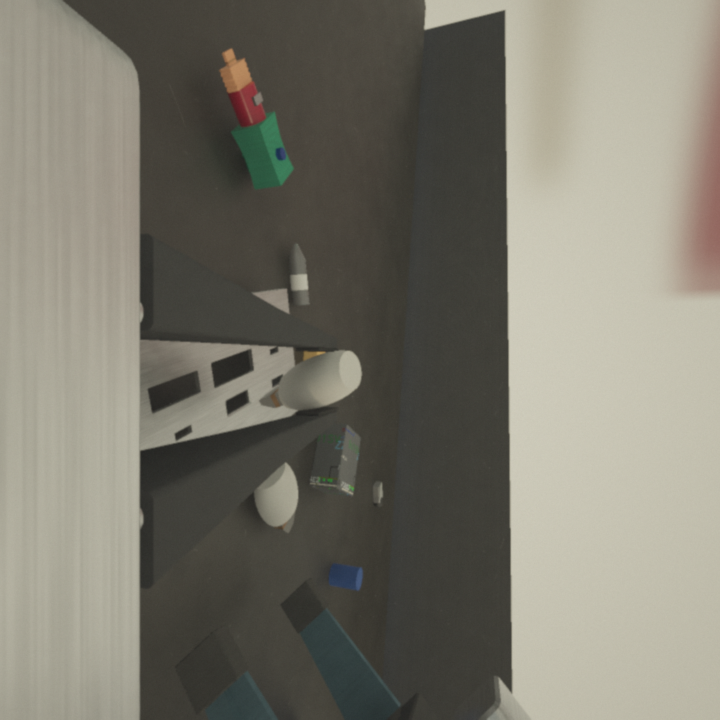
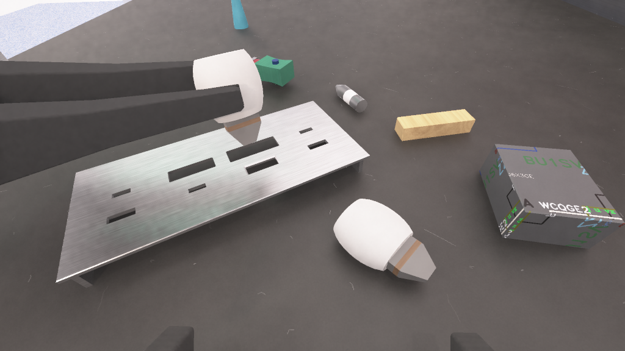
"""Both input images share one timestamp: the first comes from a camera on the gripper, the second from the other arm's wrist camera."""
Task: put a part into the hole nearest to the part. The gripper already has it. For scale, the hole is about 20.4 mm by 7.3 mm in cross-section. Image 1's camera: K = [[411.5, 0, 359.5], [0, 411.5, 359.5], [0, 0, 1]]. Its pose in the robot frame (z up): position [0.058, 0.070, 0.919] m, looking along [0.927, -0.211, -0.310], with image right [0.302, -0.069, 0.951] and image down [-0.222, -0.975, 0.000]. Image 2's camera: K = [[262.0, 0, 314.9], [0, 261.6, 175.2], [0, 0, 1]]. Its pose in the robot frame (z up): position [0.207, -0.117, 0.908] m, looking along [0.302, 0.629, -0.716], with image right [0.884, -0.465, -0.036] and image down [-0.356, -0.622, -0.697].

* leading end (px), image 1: [263, 399]
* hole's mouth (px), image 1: [239, 402]
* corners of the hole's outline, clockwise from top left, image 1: [226, 401], [249, 389], [250, 402], [228, 415]
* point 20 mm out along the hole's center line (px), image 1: [273, 403]
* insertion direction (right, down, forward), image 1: [-0.95, 0.00, 0.31]
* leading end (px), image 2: [249, 143]
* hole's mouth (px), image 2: [261, 164]
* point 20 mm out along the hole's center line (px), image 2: [255, 139]
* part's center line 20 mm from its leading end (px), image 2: [238, 110]
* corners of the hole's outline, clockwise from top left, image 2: [244, 166], [274, 156], [278, 162], [248, 173]
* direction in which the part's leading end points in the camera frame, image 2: [0.19, 0.85, 0.49]
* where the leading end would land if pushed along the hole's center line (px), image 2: [255, 163]
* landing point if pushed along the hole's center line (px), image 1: [234, 398]
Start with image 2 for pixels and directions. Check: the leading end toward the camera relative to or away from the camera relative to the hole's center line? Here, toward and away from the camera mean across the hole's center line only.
away
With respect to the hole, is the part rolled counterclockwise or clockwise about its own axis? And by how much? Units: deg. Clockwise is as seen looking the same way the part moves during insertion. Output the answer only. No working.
counterclockwise, 7°
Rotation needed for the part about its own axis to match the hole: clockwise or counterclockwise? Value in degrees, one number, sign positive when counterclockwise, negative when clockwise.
-7
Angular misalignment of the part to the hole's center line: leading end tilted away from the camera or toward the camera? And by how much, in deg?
toward, 18°
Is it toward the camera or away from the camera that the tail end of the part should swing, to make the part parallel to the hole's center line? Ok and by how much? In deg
toward, 18°
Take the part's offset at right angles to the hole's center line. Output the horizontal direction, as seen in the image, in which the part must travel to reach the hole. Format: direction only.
right
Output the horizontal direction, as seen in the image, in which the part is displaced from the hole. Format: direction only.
left
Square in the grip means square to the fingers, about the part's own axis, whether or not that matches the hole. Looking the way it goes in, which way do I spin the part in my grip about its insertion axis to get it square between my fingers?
Clockwise
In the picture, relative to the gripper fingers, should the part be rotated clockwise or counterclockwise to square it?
It should be rotated clockwise.
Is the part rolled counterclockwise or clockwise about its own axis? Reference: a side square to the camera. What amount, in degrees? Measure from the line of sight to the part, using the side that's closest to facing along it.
counterclockwise, 14°
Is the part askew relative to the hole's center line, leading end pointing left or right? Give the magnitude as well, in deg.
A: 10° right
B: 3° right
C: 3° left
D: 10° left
B
